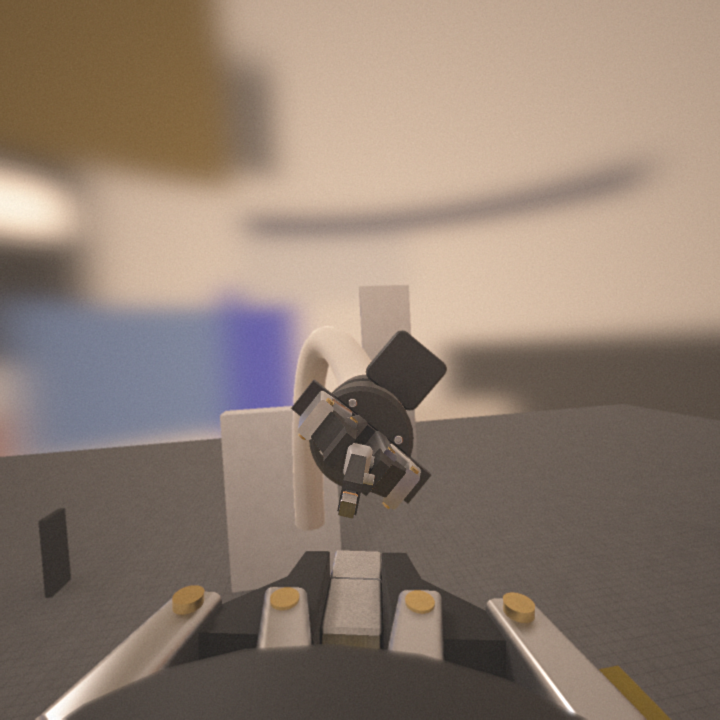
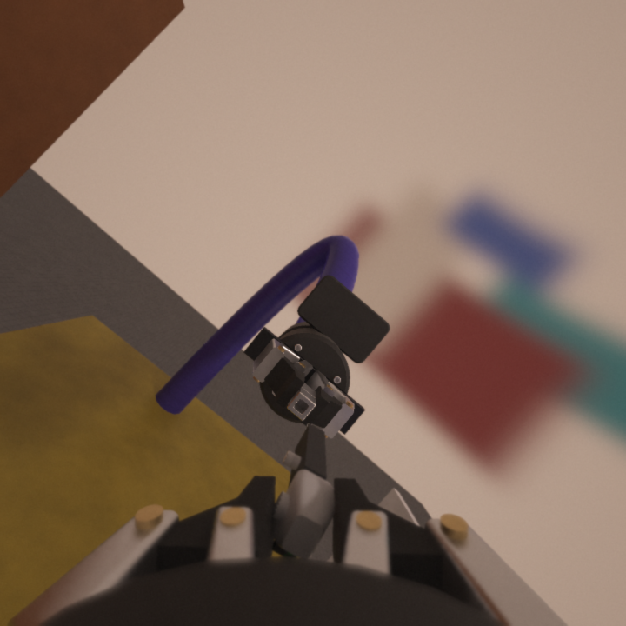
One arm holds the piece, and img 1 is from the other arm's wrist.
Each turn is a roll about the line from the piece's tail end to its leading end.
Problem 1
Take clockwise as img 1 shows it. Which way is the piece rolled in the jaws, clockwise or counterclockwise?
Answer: counterclockwise
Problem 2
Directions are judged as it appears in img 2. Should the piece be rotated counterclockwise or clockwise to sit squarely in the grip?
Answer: counterclockwise
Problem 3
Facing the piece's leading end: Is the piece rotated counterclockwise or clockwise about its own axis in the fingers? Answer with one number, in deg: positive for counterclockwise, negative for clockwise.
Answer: 27
